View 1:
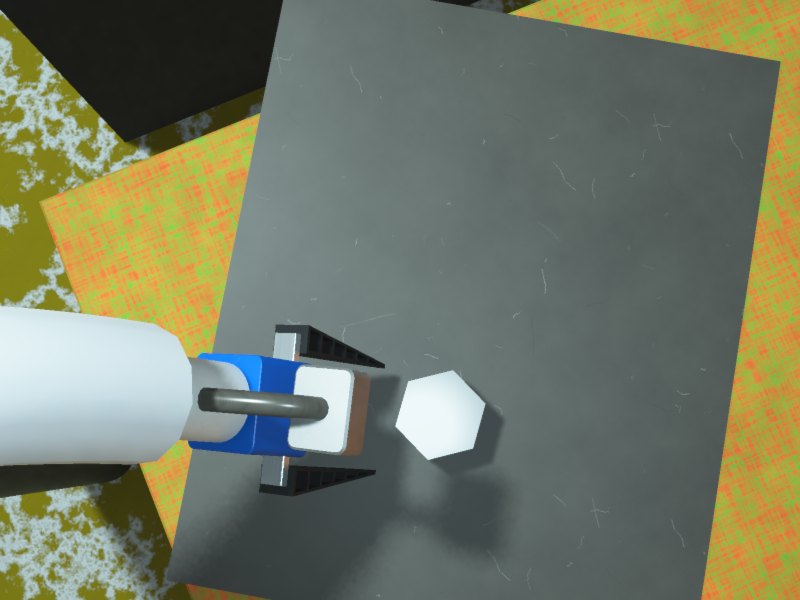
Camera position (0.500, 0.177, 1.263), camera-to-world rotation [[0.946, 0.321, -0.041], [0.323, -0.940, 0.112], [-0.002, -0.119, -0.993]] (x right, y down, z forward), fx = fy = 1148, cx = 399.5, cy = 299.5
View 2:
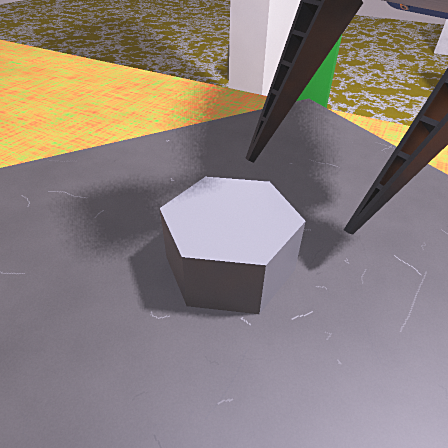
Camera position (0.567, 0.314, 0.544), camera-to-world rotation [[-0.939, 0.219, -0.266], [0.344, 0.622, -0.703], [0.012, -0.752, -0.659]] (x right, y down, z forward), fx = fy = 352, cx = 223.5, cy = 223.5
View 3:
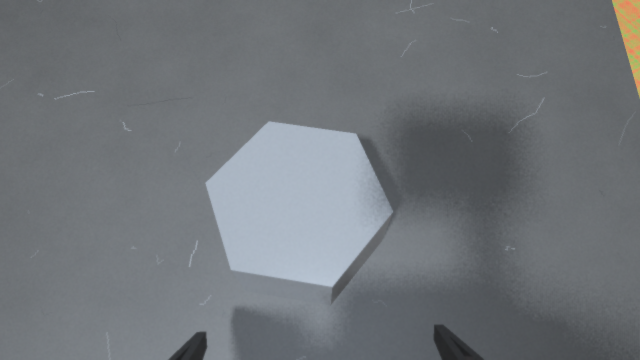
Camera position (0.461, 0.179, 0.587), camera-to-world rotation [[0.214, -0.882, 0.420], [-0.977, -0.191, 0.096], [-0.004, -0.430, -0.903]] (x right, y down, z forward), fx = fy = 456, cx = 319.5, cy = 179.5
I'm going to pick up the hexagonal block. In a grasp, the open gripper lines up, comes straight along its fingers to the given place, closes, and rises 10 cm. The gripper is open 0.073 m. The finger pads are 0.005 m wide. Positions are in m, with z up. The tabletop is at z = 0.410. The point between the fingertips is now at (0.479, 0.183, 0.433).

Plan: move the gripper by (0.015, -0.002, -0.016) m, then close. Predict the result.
A finger catches its edge, and pushes it aside.

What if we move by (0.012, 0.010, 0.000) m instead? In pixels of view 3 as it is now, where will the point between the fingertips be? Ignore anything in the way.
(299, 293)

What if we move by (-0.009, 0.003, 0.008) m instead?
(302, 359)

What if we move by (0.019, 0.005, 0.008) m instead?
(318, 269)
